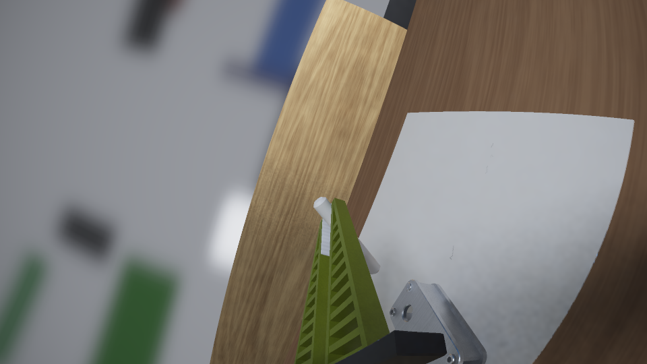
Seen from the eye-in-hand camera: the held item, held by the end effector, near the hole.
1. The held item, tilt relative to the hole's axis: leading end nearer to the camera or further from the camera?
further

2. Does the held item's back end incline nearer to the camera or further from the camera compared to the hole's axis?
nearer

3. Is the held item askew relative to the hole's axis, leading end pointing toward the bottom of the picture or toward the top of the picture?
down

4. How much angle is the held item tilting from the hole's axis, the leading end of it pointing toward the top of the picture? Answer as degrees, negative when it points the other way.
-29

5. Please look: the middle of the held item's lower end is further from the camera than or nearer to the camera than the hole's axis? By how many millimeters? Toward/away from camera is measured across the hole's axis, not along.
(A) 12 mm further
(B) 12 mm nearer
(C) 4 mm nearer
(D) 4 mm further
A

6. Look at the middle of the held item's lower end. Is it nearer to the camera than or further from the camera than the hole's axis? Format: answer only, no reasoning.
further

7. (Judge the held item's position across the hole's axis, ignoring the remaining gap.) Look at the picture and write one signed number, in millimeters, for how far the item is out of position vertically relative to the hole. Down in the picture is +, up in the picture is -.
-22 mm

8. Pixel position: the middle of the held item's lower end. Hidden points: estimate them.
(375, 270)

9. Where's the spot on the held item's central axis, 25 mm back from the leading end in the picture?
(353, 243)

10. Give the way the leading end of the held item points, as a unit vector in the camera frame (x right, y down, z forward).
[0.60, 0.77, 0.23]

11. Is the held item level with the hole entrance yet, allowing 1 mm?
no

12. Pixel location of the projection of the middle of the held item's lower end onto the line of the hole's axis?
(377, 309)

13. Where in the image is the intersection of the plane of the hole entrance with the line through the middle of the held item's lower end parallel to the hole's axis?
(403, 276)

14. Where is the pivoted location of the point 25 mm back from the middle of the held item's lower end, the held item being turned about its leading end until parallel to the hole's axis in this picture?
(338, 261)

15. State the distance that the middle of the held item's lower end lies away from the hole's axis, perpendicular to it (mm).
26
